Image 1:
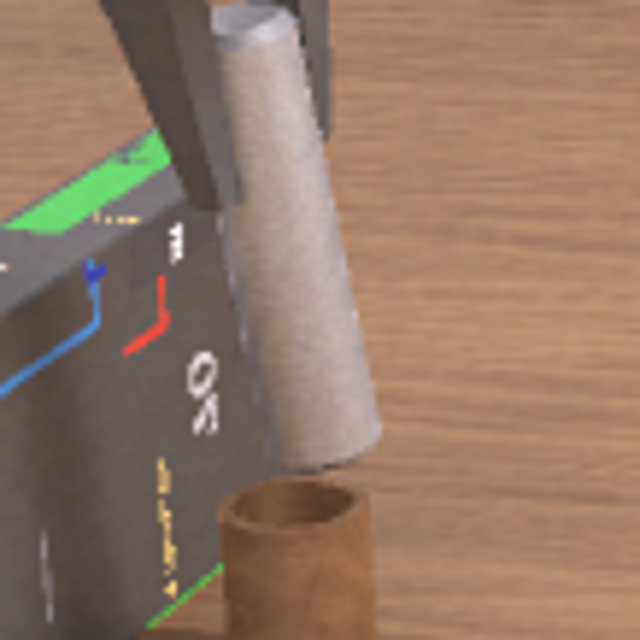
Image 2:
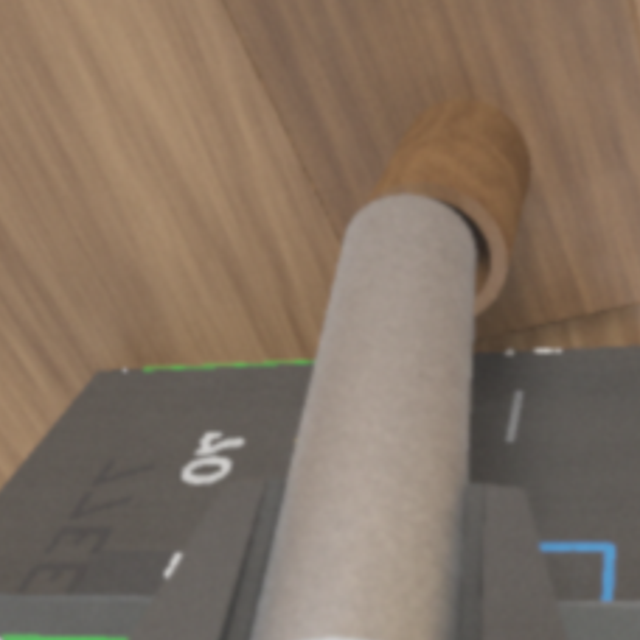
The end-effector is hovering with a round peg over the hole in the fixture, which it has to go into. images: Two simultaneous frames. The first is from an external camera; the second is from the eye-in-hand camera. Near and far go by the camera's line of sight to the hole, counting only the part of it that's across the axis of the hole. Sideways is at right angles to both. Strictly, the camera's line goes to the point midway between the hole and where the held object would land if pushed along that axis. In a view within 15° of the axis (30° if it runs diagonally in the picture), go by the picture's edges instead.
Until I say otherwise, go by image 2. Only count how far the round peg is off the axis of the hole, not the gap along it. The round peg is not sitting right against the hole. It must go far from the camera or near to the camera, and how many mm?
Far from the camera, by 5.7 mm.
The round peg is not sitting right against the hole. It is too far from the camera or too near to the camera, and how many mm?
Too near to the camera, by 5.7 mm.
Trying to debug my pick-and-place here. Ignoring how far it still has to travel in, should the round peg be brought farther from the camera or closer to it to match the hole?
Farther
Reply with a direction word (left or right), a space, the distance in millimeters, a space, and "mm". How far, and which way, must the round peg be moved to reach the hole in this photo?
right 2.8 mm
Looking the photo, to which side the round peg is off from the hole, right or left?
Left
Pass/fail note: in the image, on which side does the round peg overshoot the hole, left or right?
Left
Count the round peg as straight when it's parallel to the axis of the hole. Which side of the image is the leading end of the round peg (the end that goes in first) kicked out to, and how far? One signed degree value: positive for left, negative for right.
8°
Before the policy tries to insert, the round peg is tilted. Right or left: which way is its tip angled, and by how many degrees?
Left, 8 degrees
